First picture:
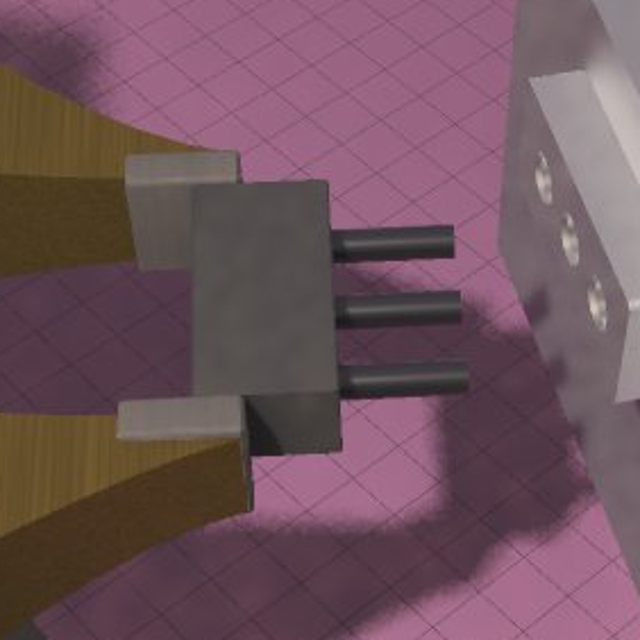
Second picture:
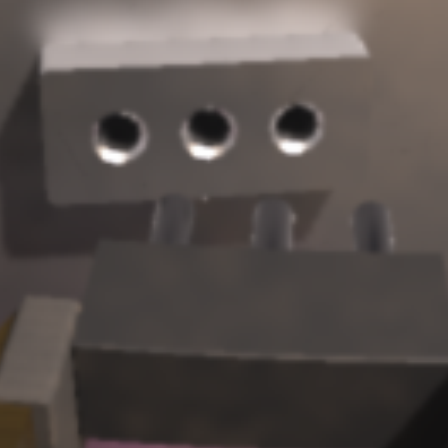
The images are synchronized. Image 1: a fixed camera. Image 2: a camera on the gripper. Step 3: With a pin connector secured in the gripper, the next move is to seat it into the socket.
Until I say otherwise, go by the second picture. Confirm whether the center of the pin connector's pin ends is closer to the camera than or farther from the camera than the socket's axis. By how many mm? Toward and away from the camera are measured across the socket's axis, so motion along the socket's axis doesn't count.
Farther, 4 mm
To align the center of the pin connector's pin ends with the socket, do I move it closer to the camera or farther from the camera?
Closer
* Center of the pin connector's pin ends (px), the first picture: (460, 307)
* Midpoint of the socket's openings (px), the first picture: (569, 239)
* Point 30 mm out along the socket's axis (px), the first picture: (356, 278)
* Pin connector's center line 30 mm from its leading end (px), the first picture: (236, 317)
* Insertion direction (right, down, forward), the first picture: [0.96, -0.20, 0.19]
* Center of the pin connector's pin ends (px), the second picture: (273, 214)
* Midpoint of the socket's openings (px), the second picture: (209, 132)
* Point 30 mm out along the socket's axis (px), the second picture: (243, 254)
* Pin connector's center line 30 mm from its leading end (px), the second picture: (265, 371)
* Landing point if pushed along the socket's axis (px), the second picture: (251, 149)
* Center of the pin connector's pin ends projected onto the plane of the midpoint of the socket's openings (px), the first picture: (580, 284)
